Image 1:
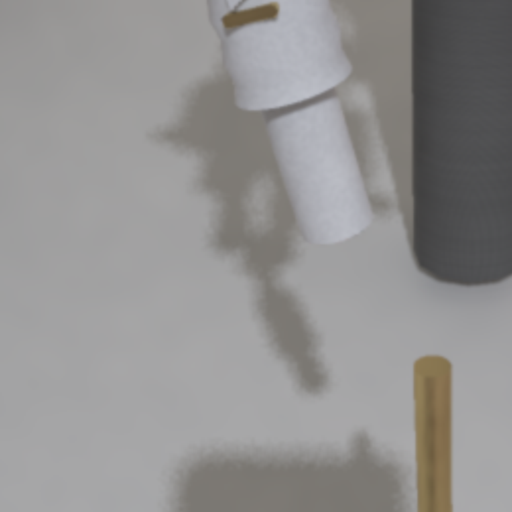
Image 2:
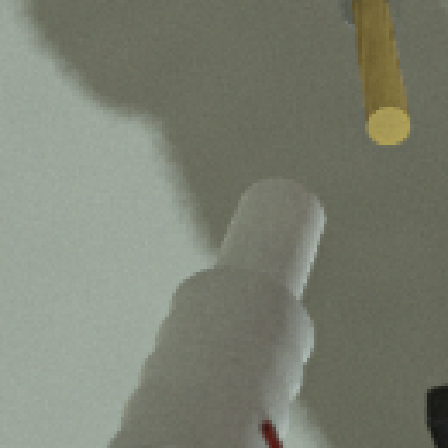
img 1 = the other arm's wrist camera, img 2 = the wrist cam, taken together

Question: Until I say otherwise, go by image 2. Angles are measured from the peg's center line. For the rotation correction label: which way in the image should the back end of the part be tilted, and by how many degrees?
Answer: Right, 13°

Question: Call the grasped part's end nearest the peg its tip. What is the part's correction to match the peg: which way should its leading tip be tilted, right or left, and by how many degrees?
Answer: Left, 13 degrees

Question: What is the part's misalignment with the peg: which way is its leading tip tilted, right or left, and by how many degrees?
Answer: Right, 13 degrees

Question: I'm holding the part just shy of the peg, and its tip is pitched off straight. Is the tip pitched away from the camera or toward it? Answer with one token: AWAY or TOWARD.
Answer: TOWARD

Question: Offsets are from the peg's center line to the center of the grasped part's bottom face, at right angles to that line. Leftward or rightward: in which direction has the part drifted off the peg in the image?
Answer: Leftward

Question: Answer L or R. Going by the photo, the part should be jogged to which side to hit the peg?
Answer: R

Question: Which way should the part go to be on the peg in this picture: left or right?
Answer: right
